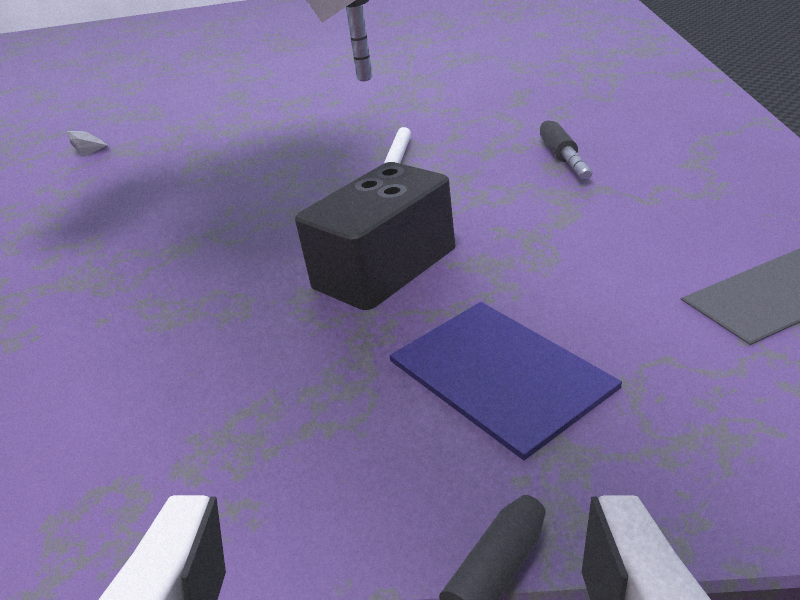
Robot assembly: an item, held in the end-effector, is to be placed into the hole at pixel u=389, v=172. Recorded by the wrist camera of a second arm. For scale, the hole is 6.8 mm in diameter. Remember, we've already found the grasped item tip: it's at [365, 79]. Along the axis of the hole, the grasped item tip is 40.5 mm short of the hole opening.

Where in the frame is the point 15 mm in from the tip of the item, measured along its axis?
[359, 41]
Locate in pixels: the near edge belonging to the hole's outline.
[390, 175]
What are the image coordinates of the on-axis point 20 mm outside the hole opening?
[383, 127]
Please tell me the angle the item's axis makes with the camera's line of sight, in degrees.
69
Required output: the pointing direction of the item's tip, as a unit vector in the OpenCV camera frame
[0.11, 0.77, 0.62]
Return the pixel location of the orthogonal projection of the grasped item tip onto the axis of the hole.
[376, 78]
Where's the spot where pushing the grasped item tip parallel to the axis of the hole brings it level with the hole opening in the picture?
[379, 171]
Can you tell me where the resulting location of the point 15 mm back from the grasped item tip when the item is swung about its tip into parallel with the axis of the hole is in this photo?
[359, 41]
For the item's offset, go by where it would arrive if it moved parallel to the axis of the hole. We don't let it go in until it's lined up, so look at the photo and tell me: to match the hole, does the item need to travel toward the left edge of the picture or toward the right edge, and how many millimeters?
Toward the right edge, 4 mm
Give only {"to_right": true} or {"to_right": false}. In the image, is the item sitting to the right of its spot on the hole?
{"to_right": false}
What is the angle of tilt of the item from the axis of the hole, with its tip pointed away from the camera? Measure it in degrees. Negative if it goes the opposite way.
4
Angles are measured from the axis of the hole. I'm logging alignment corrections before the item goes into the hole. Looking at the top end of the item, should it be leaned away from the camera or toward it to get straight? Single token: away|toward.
away
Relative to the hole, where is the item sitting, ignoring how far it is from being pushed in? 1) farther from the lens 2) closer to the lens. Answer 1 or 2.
1
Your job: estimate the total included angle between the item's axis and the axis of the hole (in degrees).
4
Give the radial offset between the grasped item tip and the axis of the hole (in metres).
0.005
